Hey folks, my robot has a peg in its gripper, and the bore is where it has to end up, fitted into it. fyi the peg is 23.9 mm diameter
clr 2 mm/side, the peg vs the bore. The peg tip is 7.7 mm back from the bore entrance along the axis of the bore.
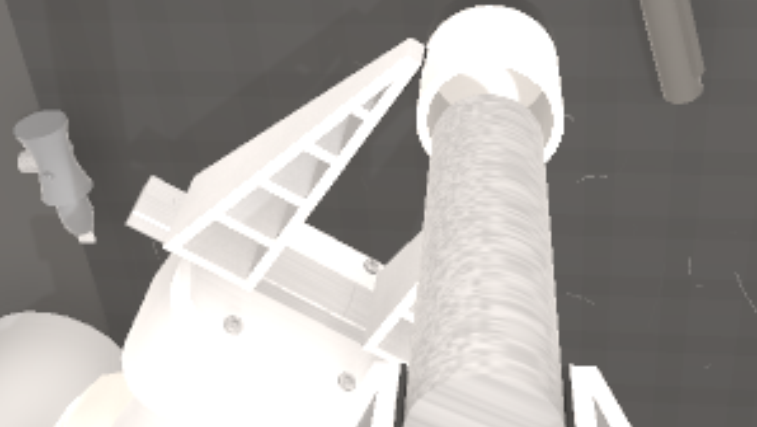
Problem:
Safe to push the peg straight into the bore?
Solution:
Yes. It's lined up and straight, so push it straight in.
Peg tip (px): (487, 142)
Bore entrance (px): (490, 121)
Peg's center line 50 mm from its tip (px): (485, 296)
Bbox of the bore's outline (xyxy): [427, 65, 553, 174]
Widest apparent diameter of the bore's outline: 127 px
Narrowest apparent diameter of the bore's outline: 109 px
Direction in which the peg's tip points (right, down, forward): [0.02, -0.45, 0.89]
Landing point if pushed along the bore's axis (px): (487, 124)
